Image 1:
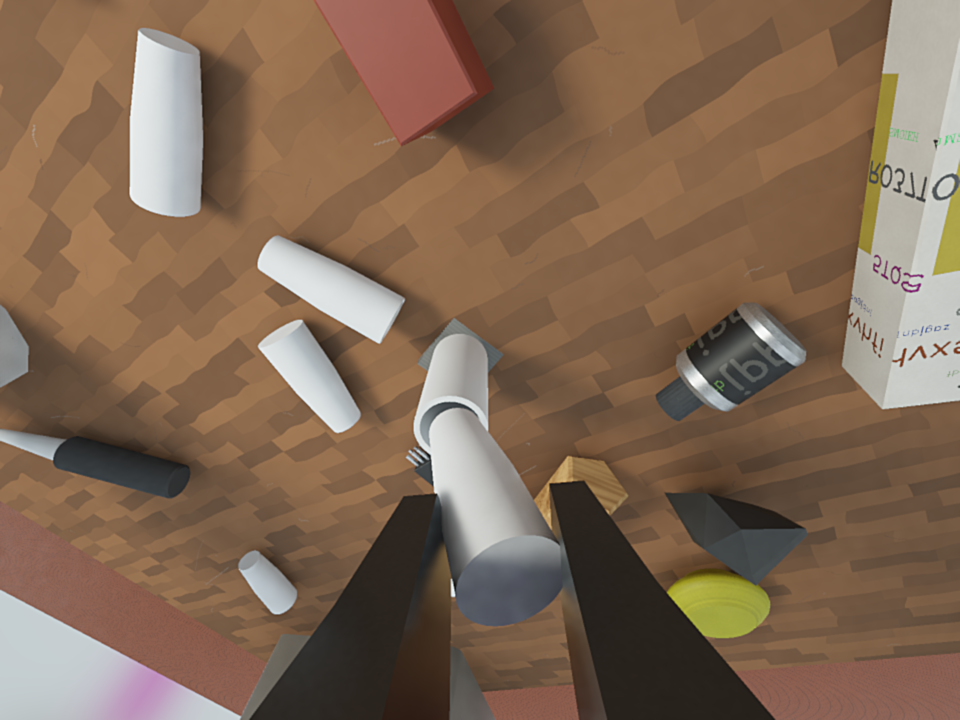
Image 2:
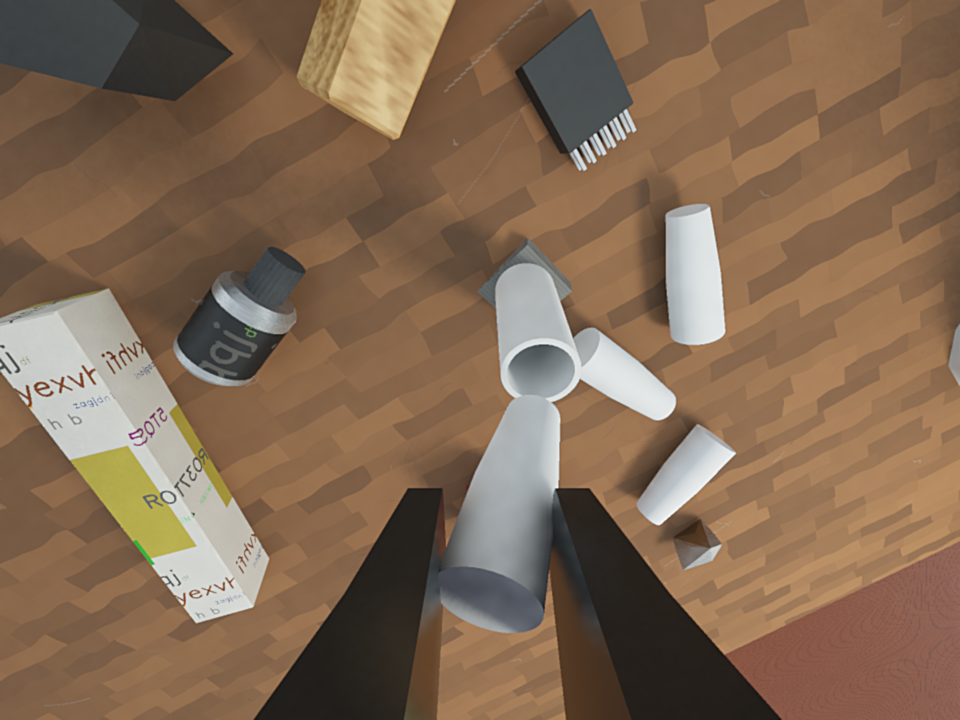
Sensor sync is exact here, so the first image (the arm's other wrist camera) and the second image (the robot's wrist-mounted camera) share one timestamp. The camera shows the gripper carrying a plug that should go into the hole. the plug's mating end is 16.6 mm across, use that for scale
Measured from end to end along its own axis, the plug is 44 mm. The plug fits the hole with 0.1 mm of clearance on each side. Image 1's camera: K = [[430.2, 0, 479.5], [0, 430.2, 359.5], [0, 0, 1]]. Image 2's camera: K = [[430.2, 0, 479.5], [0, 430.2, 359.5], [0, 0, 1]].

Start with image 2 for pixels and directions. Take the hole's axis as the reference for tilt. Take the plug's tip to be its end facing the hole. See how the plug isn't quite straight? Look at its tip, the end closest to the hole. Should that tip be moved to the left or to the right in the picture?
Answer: Left
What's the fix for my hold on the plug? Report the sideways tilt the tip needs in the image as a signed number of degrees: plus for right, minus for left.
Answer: -15°
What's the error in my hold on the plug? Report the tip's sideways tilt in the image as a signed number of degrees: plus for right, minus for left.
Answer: 15°
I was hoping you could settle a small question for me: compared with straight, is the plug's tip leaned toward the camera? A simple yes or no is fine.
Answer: No
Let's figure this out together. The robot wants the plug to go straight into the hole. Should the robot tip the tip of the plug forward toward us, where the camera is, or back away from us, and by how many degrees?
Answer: Forward toward us, 3 degrees.
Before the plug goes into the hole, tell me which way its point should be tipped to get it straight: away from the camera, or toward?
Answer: Toward
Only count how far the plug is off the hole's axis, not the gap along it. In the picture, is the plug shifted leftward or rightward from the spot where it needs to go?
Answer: It's shifted leftward.
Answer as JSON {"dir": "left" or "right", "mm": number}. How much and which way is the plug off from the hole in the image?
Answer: {"dir": "left", "mm": 3.6}
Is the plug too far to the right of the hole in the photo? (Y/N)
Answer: N
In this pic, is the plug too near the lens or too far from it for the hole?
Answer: Too far
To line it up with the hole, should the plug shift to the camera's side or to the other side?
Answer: the camera's side
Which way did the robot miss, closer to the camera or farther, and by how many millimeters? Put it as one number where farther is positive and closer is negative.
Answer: +4.7 mm
